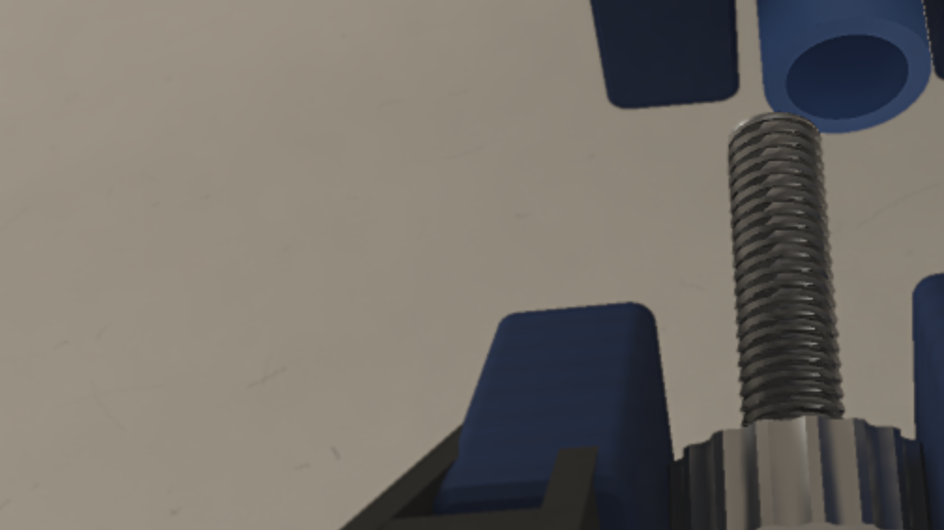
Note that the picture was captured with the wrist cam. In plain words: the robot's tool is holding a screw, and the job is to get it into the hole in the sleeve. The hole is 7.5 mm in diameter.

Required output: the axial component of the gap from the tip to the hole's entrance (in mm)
2.6 mm
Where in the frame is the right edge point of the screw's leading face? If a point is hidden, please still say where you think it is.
(820, 133)
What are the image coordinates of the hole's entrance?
(846, 78)
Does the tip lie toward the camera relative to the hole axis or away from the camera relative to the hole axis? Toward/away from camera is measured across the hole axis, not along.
Away
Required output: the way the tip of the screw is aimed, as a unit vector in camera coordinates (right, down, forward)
[-0.02, -0.92, 0.38]
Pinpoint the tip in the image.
(773, 139)
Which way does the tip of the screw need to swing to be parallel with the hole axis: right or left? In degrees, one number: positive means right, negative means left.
-0.9
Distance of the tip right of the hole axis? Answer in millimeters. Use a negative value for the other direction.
-4.8
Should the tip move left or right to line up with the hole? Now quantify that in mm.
Right, 4.8 mm
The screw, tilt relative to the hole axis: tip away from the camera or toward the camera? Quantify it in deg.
Toward, 2.4 degrees
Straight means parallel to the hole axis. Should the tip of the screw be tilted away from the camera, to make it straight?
Yes
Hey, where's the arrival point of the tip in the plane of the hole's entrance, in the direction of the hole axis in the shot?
(770, 106)
